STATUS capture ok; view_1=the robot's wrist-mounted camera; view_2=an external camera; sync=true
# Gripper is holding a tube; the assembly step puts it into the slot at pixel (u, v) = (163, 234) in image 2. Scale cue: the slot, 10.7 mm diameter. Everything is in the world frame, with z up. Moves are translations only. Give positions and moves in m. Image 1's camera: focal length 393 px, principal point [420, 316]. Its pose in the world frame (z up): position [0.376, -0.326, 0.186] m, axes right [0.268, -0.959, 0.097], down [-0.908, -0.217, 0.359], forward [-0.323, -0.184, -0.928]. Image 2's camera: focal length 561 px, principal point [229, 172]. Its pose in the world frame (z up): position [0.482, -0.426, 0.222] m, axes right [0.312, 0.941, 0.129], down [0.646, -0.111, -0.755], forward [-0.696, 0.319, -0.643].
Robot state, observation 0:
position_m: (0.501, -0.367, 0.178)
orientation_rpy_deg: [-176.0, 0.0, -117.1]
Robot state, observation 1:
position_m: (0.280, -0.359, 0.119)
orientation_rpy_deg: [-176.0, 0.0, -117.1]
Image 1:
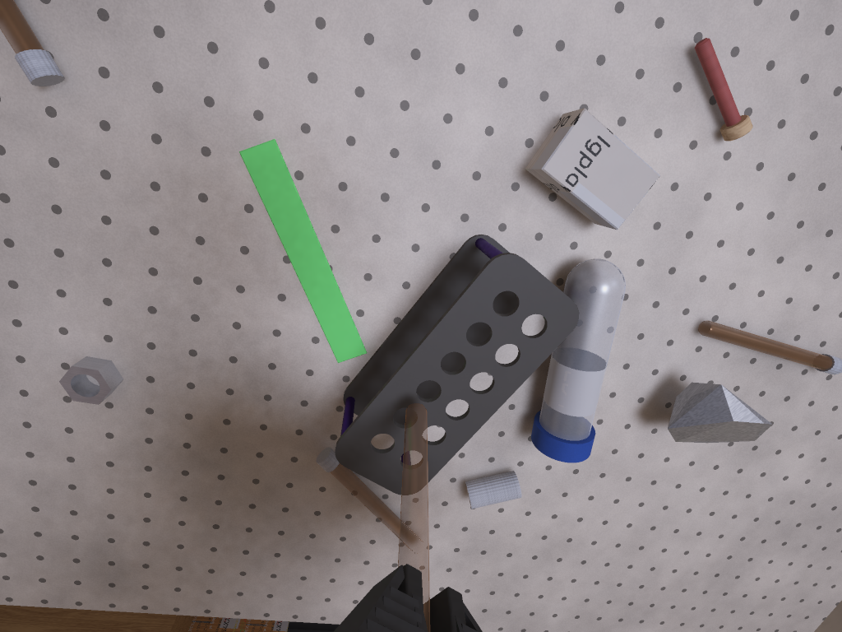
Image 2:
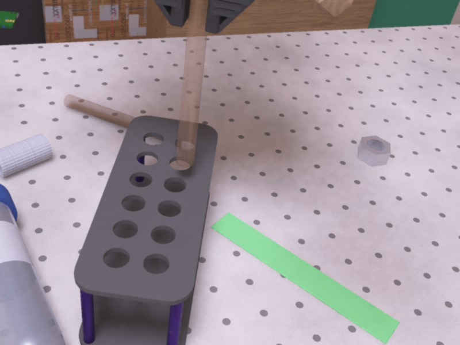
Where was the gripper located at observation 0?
(0.501, -0.367, 0.178)
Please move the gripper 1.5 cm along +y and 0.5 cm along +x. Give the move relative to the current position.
(0.005, 0.015, 0.000)
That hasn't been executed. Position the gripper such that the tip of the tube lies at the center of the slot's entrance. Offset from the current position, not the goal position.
(0.034, -0.018, -0.009)
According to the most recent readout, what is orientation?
[-176.0, 0.0, -117.1]
